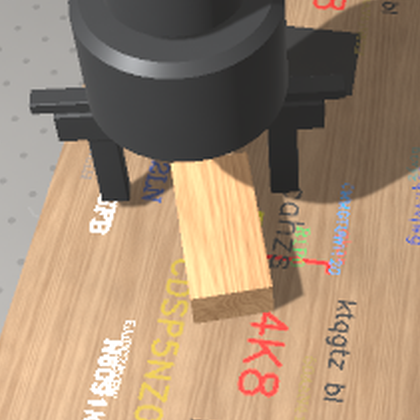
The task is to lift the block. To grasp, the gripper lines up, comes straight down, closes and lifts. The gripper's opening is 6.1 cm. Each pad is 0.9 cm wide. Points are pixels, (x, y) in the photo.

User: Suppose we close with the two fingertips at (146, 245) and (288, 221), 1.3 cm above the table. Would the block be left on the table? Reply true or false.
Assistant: false
